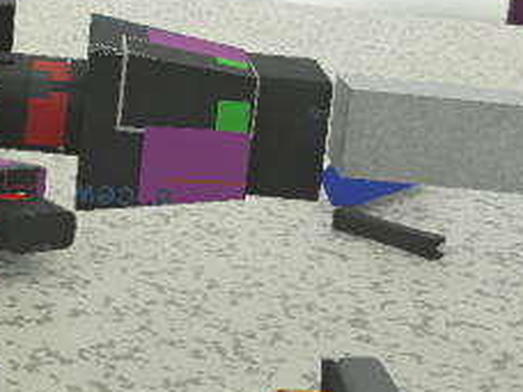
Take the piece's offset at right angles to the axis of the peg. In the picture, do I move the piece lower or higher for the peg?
Move it higher in the picture.
